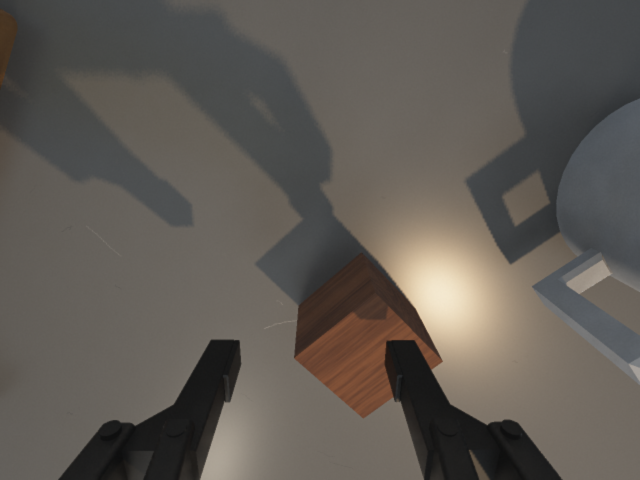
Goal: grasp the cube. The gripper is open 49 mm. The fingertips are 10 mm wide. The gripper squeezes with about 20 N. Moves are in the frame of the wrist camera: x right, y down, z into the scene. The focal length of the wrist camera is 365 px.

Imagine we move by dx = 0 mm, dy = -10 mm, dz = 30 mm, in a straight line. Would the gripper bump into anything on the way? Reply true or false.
true

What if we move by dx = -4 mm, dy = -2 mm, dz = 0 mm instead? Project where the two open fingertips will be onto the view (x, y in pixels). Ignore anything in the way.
[227, 346] and [371, 346]

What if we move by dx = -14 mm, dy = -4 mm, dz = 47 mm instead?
[233, 312] and [338, 312]
